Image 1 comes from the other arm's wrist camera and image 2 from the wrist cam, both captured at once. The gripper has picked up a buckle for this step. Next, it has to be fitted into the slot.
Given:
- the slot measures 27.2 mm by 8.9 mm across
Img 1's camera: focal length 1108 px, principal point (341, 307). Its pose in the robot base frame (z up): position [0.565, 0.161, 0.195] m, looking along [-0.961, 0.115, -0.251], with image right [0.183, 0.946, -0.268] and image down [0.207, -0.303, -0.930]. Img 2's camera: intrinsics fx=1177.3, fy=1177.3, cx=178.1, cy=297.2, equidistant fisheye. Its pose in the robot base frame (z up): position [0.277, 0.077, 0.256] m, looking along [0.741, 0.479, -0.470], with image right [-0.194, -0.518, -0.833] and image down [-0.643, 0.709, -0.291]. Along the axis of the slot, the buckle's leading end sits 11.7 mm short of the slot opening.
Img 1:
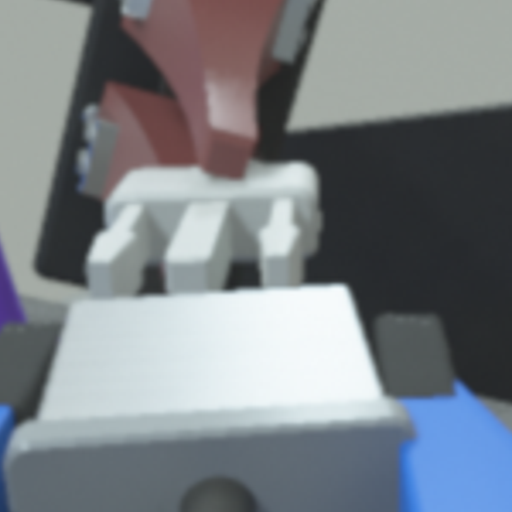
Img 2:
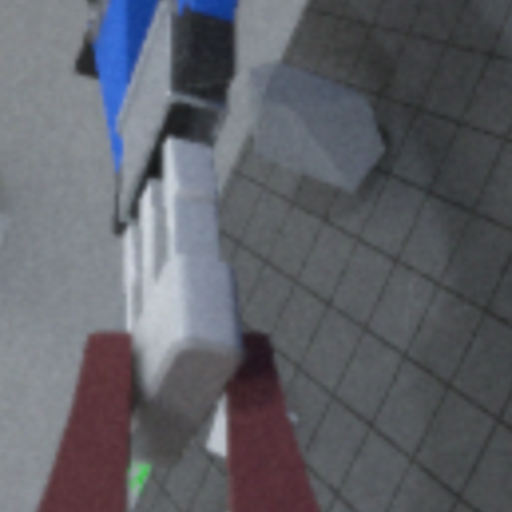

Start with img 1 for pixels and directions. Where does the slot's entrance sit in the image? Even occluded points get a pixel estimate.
(214, 341)

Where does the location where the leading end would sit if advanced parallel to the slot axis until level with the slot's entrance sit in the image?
(188, 328)

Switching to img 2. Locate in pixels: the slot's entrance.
(172, 166)

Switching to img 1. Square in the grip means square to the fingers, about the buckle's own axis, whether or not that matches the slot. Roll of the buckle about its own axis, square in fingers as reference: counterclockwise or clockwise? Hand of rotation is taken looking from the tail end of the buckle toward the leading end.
Clockwise

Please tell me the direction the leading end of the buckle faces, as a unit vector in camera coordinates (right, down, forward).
[0.02, 0.32, -0.95]

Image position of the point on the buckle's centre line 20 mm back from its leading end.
(206, 243)

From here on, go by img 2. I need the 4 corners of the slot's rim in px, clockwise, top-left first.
(172, 98), (221, 112), (171, 229), (126, 218)

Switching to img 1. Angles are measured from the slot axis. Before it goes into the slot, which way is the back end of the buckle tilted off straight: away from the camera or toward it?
The back end is tilted 3.2° away from the camera.

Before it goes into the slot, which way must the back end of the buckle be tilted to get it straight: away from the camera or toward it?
The back end must be tilted 3.2° toward the camera.

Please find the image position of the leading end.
(189, 289)

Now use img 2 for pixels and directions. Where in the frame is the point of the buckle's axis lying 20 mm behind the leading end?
(171, 279)

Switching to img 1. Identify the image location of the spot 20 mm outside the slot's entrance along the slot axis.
(212, 276)

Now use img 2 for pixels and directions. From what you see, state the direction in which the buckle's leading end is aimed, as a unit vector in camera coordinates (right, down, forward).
[-0.03, -0.74, 0.67]

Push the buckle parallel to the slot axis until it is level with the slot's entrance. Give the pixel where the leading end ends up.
(167, 152)

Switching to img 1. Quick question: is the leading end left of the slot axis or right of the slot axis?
Left

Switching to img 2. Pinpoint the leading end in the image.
(167, 192)

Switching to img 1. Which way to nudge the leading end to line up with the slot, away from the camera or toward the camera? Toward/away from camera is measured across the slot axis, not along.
Away

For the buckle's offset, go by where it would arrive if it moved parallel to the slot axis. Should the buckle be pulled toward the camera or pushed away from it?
pushed

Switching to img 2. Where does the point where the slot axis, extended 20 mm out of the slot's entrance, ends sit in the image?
(172, 237)

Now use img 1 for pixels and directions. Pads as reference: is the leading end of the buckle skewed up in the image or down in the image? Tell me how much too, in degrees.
Up, 2.0°

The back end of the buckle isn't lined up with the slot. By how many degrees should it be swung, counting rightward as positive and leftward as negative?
-5.8°

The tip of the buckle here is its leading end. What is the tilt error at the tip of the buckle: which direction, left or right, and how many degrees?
Left, 5.8°

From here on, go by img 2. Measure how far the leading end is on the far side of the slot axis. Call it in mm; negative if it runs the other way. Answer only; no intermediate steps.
-3.1
